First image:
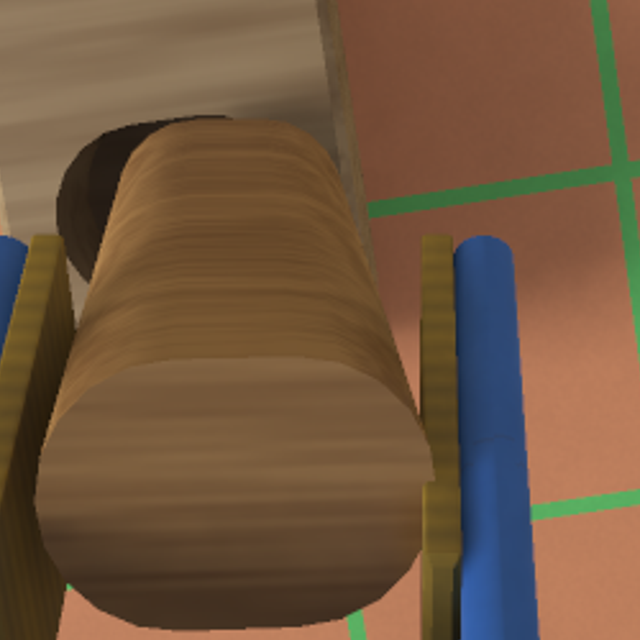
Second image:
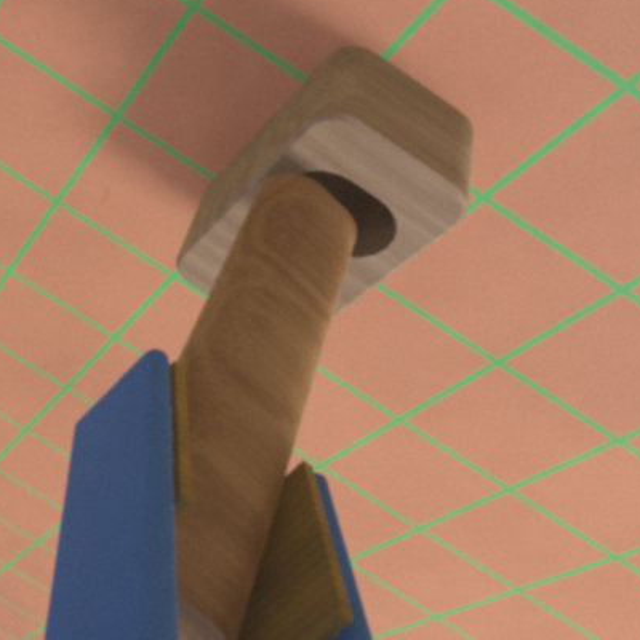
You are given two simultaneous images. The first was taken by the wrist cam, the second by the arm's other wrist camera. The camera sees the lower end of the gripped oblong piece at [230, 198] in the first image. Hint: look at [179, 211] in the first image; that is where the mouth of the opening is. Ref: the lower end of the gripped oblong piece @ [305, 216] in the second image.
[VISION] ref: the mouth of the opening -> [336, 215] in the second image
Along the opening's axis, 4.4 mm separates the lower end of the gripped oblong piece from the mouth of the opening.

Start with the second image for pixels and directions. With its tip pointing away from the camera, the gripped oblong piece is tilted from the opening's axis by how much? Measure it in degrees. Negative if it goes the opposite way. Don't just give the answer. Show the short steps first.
Tip at [305, 216]
50 mm back along its center line: [236, 396]
If it were straight, that would be at [248, 419]
The difference has a component of 16.9 px toward the camera
At about 3.66 px/mm, that's 16.9 / 3.66 = 4.6 mm
Its back end leans asin(4.6 / 50) = 5° that way, so its tip points away from the camera
So: 5
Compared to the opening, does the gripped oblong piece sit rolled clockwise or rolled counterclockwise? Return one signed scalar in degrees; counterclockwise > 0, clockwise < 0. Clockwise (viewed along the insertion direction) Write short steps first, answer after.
Across its tip, its midline runs from [267, 180] to [343, 252]
Matched to the opening, that would run from [262, 184] to [348, 248]
So it's rolled about 8° clockwise
So: -8
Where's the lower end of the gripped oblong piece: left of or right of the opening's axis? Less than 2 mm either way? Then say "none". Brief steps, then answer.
Tip at [305, 216], opening at [336, 215]
Gap along the axis ≈ 4.4 mm
Pushed straight in, it lands at [309, 202]
Its miss has a component of 29.3 px left
Scale that way ≈ 5.0 px/mm
Offset = 29.3 / 5.0 = 5.9 mm
So: Left
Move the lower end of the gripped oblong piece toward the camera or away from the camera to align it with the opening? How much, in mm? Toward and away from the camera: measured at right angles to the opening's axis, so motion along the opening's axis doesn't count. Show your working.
Tip at [305, 216], opening at [336, 215]
Gap along the axis ≈ 4.4 mm
Pushed straight in, it lands at [309, 202]
Its miss has a component of 5.4 px toward the camera
Scale that way ≈ 3.62 px/mm
Offset = 5.4 / 3.62 = 1.5 mm
So: 1.5 mm away
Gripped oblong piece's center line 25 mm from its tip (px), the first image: [231, 251]
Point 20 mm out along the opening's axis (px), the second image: [319, 284]
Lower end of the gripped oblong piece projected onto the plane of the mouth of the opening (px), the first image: [234, 192]
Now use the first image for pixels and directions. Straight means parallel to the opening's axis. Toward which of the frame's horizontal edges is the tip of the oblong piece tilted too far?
Toward the top edge
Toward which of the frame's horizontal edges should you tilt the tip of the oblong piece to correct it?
Toward the bottom edge
